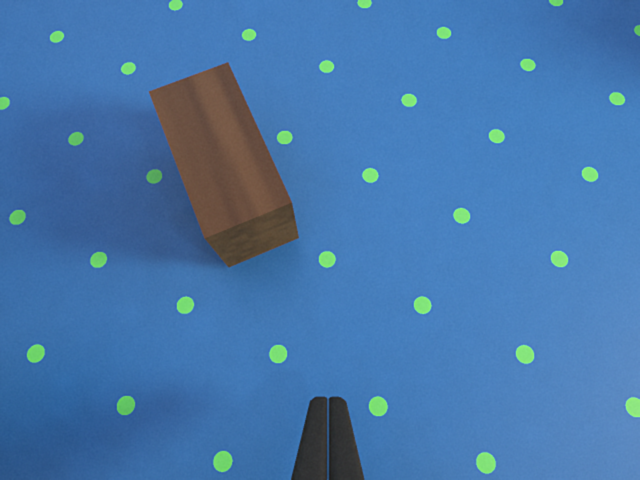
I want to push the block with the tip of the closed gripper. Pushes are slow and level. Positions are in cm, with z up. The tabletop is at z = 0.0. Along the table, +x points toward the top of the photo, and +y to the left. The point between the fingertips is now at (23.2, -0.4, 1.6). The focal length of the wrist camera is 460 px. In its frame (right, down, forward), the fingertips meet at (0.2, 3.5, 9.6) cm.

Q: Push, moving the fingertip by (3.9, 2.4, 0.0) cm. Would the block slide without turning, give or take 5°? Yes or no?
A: No

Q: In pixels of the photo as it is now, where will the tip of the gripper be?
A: (225, 231)

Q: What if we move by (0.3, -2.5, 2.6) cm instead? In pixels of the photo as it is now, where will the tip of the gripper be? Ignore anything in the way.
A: (489, 391)

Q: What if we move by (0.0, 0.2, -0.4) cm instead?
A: (319, 405)

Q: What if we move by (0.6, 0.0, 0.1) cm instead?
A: (327, 376)
